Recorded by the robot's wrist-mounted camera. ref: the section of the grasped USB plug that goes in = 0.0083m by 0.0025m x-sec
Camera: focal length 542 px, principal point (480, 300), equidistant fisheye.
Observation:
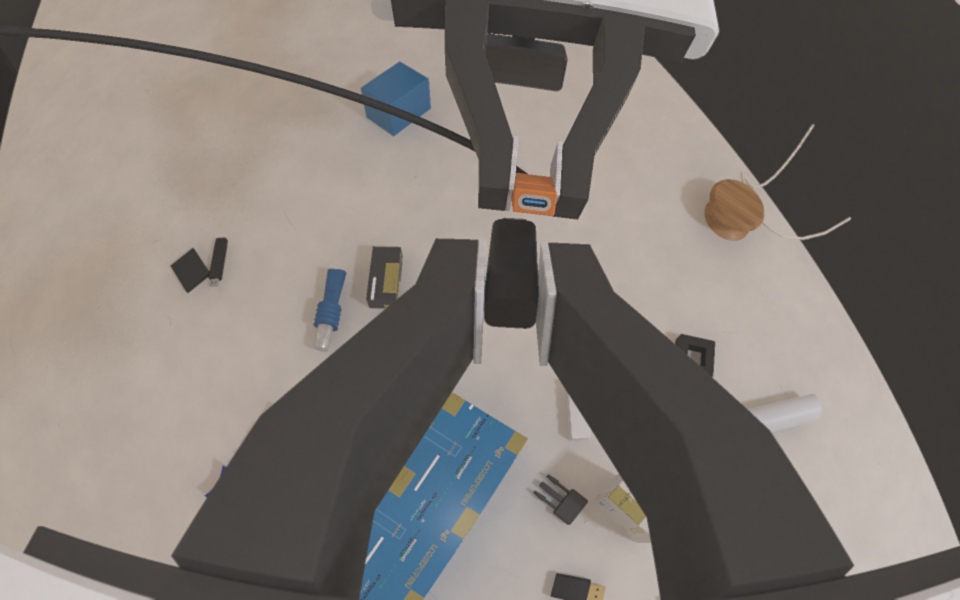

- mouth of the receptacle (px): (534, 202)
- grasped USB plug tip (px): (514, 221)
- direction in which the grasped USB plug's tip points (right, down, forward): [0.07, -0.53, 0.84]
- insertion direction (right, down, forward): [0.05, -0.45, 0.89]
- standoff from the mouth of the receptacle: 21 mm
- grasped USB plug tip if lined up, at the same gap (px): (538, 223)
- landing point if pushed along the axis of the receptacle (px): (513, 201)

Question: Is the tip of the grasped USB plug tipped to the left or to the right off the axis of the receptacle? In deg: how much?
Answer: 2° right

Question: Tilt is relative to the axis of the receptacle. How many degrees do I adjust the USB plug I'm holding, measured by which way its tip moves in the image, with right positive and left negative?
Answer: -2°

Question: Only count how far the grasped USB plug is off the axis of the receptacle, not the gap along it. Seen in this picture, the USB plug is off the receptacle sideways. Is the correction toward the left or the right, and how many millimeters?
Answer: Toward the right, 7 mm

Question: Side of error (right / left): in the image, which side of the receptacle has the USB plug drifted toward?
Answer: Left

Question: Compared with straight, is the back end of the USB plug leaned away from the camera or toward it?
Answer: Away from the camera

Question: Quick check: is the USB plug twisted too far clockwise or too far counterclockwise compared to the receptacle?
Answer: counterclockwise

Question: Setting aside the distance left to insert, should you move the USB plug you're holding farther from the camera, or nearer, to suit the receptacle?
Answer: Farther

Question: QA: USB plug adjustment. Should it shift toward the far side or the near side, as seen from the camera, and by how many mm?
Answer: Far side, 1 mm
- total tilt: 5°
